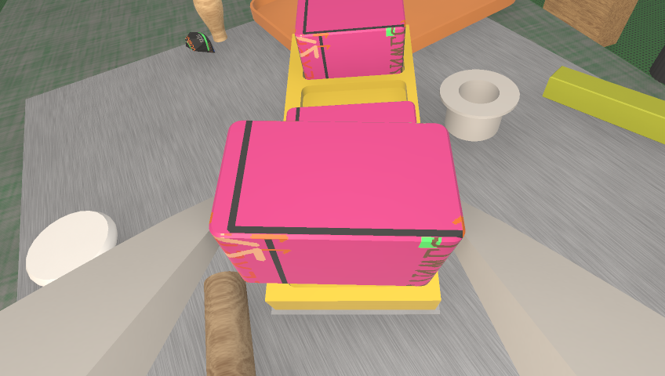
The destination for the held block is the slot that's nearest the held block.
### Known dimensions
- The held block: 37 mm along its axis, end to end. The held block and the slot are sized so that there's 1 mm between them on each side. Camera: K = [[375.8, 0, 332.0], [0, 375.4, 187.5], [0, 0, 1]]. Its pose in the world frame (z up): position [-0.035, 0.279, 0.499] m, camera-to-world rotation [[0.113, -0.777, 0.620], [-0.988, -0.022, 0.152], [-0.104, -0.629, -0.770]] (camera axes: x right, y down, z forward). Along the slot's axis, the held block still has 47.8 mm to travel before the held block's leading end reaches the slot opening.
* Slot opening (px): x=354, y=247
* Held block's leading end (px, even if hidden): x=336, y=233
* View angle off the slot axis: 20°
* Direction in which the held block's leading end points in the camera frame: [0.00, 0.51, 0.86]
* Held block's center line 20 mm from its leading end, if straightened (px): x=329, y=207
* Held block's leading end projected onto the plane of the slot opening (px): x=347, y=273
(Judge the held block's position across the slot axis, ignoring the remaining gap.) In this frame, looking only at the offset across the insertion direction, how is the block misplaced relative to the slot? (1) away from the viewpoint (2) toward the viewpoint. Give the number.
2
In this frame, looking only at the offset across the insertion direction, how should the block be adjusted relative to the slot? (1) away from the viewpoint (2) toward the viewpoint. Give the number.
1
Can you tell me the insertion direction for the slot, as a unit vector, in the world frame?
[0.18, 0.01, -0.98]
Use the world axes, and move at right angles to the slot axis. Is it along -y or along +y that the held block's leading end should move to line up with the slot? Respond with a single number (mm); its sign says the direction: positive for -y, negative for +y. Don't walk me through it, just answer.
2.4
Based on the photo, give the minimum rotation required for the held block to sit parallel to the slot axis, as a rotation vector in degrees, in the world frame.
[-6, -2, -1]
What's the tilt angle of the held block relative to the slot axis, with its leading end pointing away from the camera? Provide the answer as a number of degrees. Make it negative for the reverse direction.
-1
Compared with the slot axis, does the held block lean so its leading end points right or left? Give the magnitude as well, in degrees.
6° left
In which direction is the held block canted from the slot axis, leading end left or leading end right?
Left
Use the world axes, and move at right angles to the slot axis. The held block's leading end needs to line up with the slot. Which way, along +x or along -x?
+x
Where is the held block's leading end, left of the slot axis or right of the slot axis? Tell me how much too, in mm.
5.7 mm left
